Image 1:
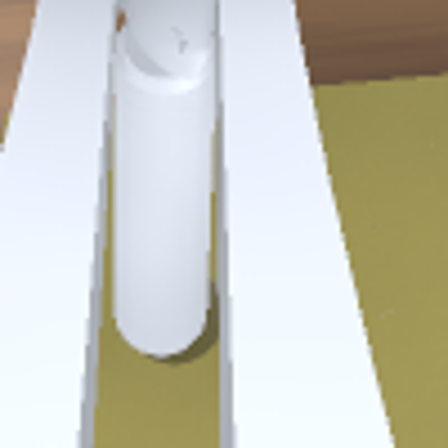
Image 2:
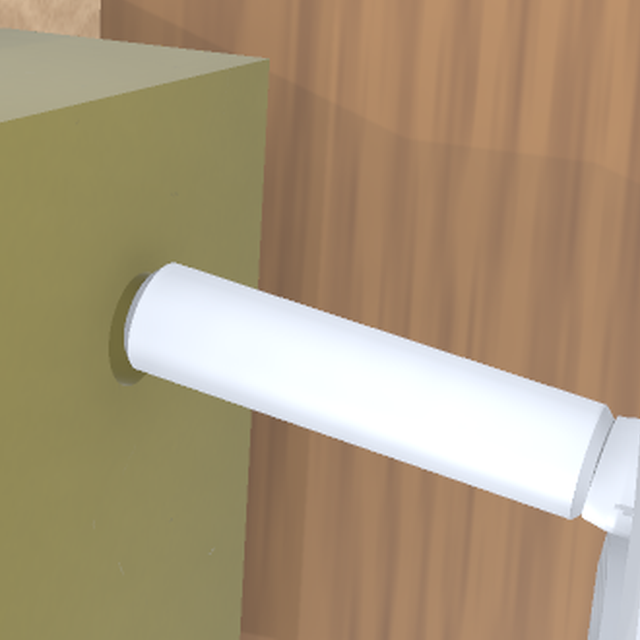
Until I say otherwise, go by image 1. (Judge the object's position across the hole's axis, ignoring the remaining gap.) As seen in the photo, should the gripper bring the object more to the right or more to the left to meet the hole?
It should bring it more to the right.
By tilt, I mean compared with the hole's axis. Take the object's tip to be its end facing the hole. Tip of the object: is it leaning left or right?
Left.
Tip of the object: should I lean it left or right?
Right.
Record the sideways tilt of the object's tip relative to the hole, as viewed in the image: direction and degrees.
Left, 9°
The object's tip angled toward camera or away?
away
